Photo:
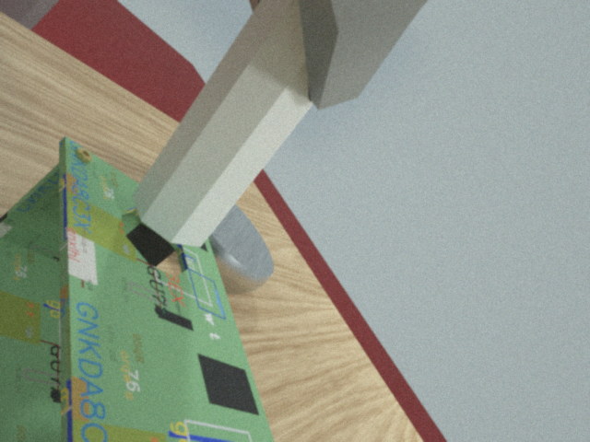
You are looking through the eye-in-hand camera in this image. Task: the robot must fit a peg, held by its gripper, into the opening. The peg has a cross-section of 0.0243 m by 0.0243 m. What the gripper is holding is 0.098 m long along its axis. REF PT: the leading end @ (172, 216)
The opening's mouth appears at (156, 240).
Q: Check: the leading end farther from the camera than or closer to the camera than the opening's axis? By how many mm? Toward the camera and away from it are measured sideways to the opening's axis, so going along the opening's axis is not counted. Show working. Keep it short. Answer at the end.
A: Leading end at (172, 216), opening at (156, 240)
Gap along the axis ≈ 7.9 mm
Pushed straight in, it lands at (153, 232)
Its miss has a component of 4.2 px farther from the camera
Scale that way ≈ 1.47 px/mm
Offset = 4.2 / 1.47 = 2.9 mm
Answer: farther, 2.9 mm
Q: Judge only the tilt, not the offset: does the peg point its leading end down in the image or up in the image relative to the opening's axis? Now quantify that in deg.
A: down, 11 degrees
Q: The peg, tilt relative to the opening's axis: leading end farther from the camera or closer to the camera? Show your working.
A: If it were straight, the peg would be seen about 68° from end-on
It's seen about 58° from end-on
Its tail end leans 68 - 58 = 10° closer to the camera, so its leading end points farther from the camera
Answer: farther
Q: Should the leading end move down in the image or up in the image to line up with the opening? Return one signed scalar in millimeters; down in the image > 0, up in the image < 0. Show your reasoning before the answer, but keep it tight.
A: Leading end at (172, 216), opening at (156, 240)
Gap along the axis ≈ 7.9 mm
Pushed straight in, it lands at (153, 232)
Its miss has a component of 7.7 px up in the image
Scale that way ≈ 3.37 px/mm
Offset = 7.7 / 3.37 = 2.3 mm
Answer: 2.3
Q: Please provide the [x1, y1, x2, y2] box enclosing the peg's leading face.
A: [134, 188, 207, 246]
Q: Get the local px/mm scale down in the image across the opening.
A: 3.4
